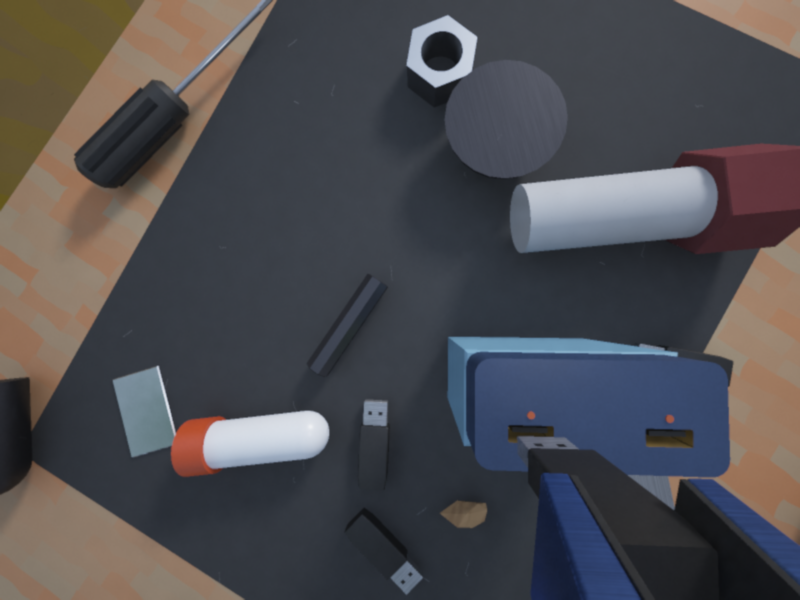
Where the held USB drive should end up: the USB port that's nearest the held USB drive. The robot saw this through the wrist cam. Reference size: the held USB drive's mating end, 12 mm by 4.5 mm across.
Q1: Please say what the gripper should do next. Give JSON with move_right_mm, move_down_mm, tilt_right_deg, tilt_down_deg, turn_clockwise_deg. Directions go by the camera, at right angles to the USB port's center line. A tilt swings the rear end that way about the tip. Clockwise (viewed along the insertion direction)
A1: {"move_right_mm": 0.0, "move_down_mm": -0.1, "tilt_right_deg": -1, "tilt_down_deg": 0, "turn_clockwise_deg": 0}
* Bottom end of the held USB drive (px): (541, 445)
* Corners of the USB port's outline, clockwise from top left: (508, 424), (553, 426), (553, 443), (508, 442)
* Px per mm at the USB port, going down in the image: 3.7
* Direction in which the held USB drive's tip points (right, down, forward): [0.05, 0.04, 1.00]
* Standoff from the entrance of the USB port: 0.0079 m
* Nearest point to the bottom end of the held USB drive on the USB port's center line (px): (541, 445)
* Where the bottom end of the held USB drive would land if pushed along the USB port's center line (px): (530, 434)
